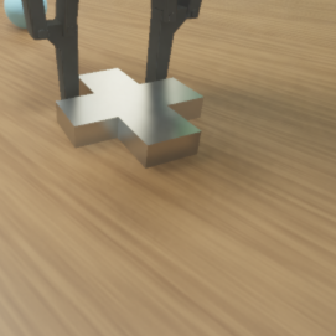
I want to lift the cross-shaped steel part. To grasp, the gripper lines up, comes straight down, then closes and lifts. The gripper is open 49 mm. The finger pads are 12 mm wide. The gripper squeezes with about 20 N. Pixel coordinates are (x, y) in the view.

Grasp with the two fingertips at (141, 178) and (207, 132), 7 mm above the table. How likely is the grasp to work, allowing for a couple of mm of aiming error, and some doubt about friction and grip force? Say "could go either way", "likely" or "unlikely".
unlikely
